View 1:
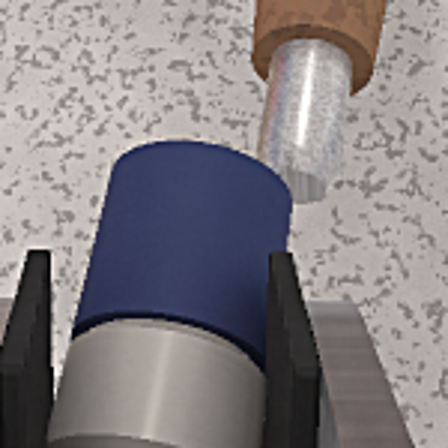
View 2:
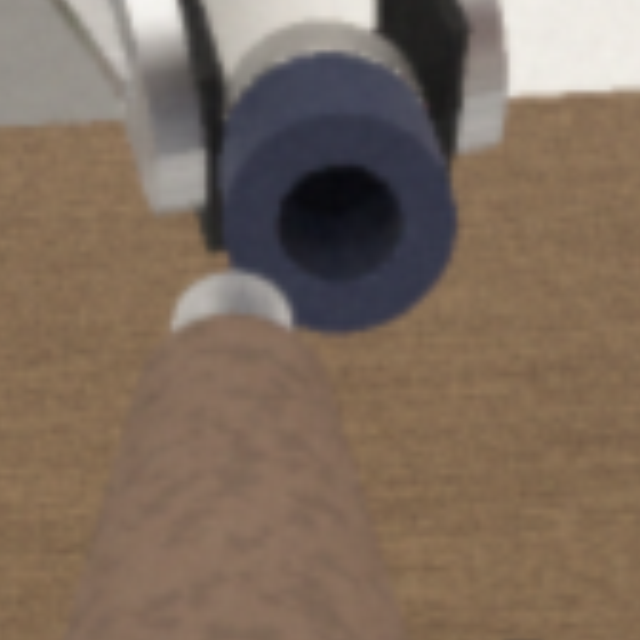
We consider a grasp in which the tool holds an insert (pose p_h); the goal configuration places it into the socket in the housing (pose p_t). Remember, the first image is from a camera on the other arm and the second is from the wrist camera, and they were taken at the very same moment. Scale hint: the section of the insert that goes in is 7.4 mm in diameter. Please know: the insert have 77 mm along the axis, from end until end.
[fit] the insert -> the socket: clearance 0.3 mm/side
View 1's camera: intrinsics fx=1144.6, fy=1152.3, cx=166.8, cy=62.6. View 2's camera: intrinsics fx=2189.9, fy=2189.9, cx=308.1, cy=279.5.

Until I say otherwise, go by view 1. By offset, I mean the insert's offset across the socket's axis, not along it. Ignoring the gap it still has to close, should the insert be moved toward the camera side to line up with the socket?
Yes
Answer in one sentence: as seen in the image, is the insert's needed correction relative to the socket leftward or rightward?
Its needed correction is leftward.
